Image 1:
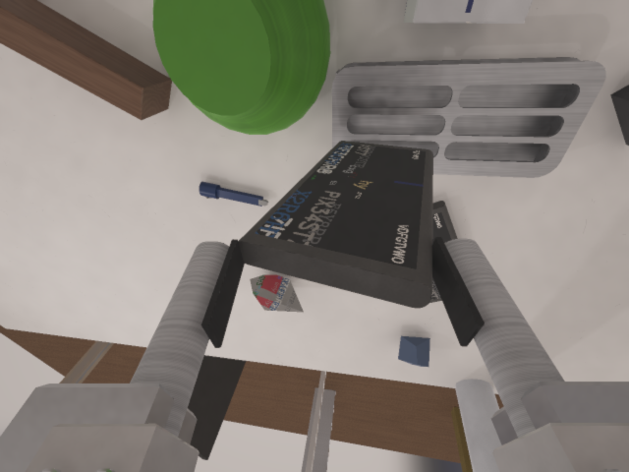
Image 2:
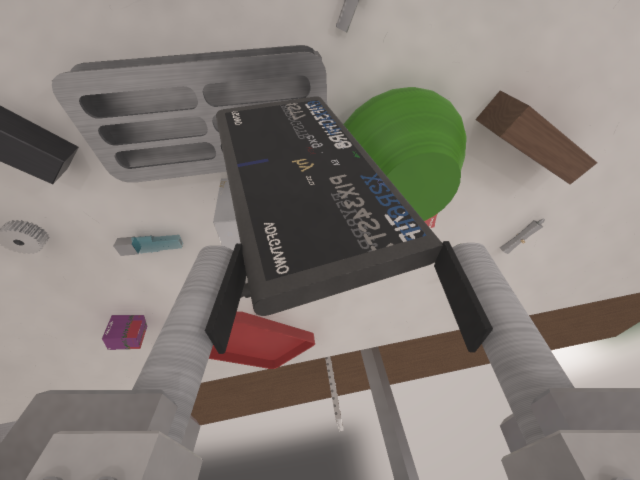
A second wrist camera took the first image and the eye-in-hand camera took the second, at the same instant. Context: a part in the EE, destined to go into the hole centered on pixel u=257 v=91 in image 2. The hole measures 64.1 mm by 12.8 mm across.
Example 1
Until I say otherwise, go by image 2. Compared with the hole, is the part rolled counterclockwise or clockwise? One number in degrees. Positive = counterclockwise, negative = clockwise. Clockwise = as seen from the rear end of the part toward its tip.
-2
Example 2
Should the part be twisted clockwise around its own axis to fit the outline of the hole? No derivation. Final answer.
no
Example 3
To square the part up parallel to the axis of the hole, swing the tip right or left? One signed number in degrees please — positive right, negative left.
10
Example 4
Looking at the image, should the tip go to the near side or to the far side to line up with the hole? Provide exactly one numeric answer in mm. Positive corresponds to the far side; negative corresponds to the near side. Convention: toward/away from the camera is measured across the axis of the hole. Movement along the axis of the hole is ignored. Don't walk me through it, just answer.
-4.2
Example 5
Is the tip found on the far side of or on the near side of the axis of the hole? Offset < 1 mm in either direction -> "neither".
far side
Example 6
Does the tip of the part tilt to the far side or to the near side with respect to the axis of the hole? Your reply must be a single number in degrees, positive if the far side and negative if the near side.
-2
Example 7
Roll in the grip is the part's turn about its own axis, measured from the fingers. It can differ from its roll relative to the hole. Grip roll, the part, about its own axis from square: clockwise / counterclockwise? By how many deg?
1° clockwise
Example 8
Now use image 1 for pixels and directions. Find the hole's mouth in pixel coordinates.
(391, 149)
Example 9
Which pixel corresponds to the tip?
(382, 152)
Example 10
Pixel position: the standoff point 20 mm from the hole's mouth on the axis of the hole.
(392, 160)
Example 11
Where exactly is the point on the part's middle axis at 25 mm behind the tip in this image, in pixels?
(375, 165)
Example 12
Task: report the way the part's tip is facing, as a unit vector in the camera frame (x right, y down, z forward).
[0.34, -0.54, 0.77]
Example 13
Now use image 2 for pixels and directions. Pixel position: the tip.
(272, 111)
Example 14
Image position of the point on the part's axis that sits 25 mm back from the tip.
(282, 132)
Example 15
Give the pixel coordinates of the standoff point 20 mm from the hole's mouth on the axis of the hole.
(257, 102)
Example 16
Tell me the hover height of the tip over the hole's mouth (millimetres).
20.1
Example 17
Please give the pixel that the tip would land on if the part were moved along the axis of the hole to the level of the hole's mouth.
(271, 99)
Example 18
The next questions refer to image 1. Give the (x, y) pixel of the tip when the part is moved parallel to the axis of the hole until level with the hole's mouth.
(381, 141)
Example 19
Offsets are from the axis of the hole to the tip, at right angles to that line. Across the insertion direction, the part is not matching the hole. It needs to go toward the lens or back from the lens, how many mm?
Back from the lens, 6.6 mm.
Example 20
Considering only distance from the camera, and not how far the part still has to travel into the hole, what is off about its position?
It is too close to the camera
